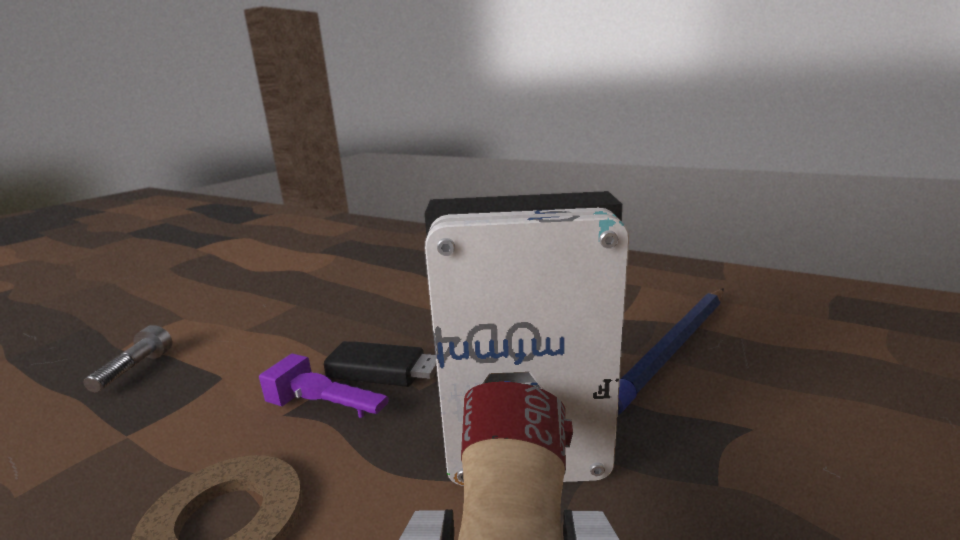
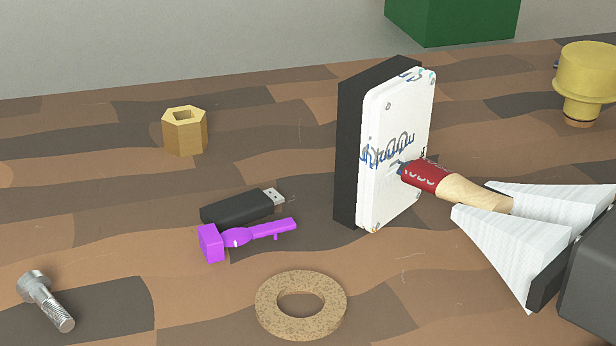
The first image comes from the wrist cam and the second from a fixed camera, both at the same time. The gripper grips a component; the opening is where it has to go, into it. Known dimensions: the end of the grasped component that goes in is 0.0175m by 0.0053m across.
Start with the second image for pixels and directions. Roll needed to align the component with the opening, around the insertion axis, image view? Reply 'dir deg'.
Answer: ccw 10.0
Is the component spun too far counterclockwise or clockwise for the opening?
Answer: Clockwise
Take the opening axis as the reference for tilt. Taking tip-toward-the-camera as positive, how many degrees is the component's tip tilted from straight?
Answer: -4.4 degrees
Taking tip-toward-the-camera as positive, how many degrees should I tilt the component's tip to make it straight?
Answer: 4.4 degrees
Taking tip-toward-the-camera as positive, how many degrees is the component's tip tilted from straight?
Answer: -4.4 degrees
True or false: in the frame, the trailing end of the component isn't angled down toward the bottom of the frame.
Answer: False
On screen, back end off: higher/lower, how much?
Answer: Lower, 1.6°
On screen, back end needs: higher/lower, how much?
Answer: Higher, 1.6°
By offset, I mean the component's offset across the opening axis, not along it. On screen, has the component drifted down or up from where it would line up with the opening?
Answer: Up
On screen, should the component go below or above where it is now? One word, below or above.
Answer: below
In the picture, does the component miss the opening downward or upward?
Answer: It misses upward in the picture.
